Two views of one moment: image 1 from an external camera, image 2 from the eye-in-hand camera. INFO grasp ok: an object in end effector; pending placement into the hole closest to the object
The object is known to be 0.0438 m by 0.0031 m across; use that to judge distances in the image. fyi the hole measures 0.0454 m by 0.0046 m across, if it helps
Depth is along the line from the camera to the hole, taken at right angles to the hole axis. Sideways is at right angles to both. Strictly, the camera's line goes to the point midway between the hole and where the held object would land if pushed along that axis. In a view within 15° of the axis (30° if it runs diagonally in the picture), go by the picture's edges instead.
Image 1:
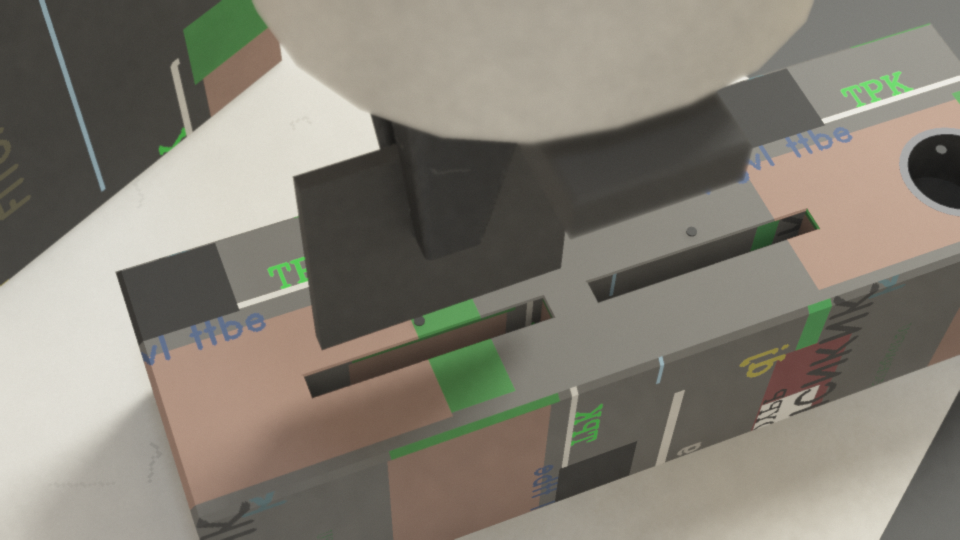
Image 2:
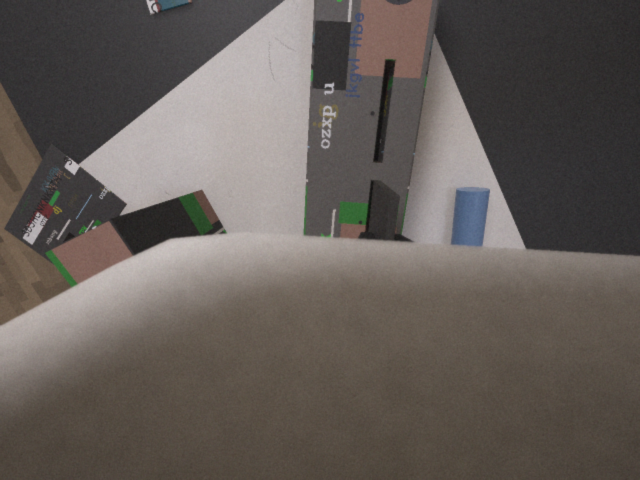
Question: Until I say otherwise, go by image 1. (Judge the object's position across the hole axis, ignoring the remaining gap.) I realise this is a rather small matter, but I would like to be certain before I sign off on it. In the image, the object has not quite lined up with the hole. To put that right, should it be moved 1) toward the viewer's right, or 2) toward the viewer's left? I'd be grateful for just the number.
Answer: 2
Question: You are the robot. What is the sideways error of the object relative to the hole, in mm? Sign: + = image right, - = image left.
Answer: +1.9 mm
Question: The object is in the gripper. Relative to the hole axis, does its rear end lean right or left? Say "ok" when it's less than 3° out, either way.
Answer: ok
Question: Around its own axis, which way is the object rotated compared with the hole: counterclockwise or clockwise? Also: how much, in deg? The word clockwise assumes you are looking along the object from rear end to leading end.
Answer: counterclockwise, 1°
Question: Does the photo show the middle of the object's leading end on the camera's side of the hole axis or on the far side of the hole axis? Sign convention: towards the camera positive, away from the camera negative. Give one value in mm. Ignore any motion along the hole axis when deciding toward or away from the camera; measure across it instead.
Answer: -1.5
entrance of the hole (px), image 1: [430, 345]
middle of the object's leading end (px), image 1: [440, 302]
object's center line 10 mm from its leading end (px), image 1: [440, 269]
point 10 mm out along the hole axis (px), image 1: [429, 315]
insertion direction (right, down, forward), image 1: [-0.02, 0.56, 0.83]
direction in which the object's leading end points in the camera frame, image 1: [-0.02, 0.56, 0.83]
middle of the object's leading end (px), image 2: [372, 224]
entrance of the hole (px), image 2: [370, 223]
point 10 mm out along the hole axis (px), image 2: [372, 228]
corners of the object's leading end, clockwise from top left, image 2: [373, 180], [380, 180], [370, 265], [364, 264]
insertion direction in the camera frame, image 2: [0.06, -0.31, 0.95]
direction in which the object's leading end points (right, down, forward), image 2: [0.06, -0.31, 0.95]
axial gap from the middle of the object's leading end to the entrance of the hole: 11.9 mm
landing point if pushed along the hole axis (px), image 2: [369, 218]
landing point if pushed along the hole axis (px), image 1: [440, 338]
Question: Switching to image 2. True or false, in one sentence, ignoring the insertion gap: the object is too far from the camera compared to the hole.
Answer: False, it is not too far from the camera.
